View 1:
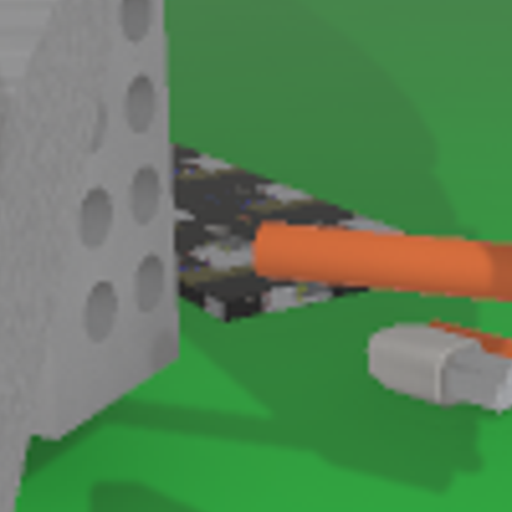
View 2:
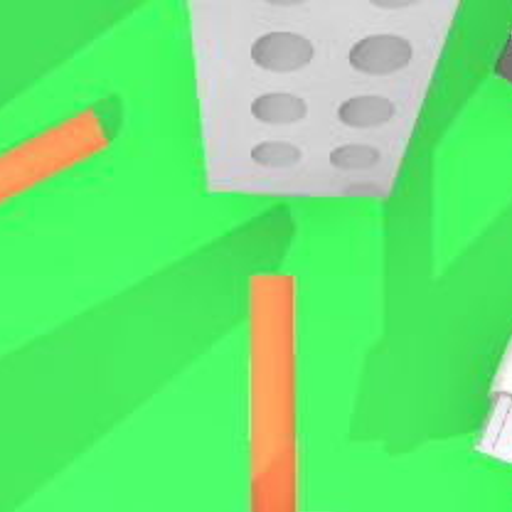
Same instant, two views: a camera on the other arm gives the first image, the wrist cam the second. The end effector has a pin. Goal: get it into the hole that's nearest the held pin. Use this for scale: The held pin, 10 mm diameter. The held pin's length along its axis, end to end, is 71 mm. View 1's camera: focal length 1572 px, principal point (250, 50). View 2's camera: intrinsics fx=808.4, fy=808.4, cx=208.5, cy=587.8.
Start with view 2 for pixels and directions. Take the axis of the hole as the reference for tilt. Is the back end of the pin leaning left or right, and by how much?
Right, 4°

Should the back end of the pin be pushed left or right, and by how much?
Left, 4°

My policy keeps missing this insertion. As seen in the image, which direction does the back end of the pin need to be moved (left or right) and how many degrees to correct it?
Left, 4 degrees

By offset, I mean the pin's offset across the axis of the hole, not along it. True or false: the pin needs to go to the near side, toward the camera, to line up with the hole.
True
